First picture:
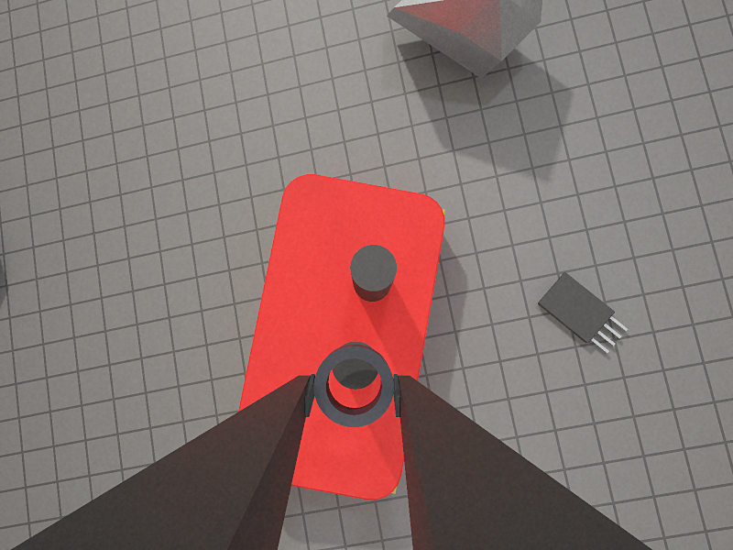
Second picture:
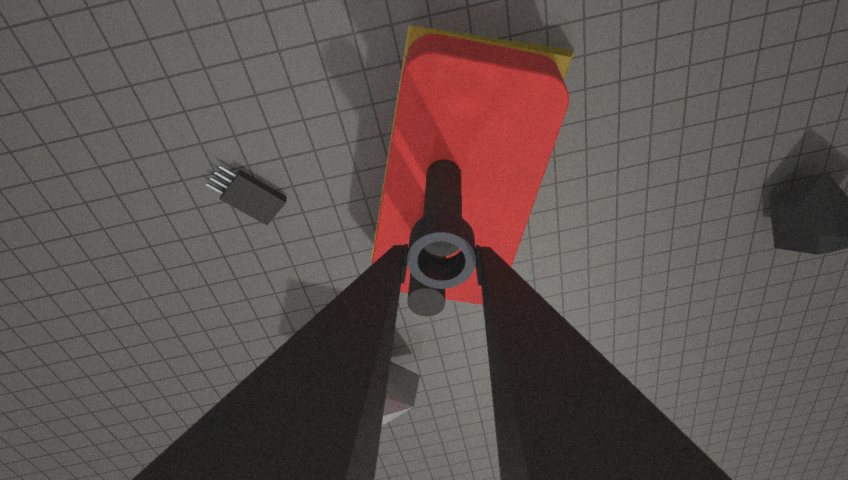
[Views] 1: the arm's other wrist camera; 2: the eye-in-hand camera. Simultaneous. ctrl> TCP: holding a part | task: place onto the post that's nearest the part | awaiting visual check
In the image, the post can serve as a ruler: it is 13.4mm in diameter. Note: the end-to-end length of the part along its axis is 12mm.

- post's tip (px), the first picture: (355, 365)
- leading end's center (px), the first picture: (354, 381)
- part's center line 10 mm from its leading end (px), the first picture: (354, 385)
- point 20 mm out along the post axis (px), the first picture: (354, 367)
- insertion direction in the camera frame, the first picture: [-0.01, 0.11, 0.99]
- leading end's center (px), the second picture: (442, 239)
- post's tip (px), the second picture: (441, 239)
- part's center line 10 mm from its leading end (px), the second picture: (441, 258)
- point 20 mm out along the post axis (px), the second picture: (440, 280)
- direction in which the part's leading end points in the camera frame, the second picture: [0.05, -0.55, 0.84]
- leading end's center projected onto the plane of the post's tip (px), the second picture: (442, 229)
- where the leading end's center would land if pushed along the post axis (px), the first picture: (355, 380)
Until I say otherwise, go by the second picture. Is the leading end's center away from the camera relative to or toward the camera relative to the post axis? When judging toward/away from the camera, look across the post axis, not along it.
toward
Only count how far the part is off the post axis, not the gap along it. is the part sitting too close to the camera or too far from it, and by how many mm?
too close to the camera, 4.2 mm
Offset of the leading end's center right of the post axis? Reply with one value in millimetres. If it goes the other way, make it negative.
0.1
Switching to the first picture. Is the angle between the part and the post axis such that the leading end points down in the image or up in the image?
up
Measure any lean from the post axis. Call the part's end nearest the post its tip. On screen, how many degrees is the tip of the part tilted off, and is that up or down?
3.2°, up
